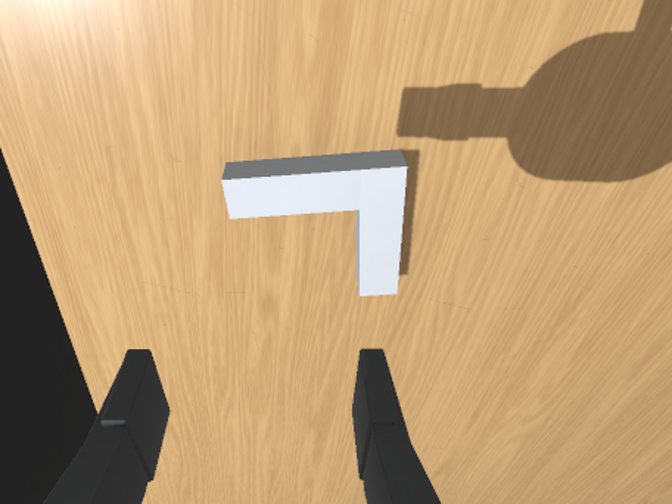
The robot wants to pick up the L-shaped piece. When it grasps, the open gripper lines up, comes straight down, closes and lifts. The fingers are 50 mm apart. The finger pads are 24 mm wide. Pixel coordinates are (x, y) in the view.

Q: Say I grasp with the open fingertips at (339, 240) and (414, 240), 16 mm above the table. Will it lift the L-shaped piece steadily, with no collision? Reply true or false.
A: true
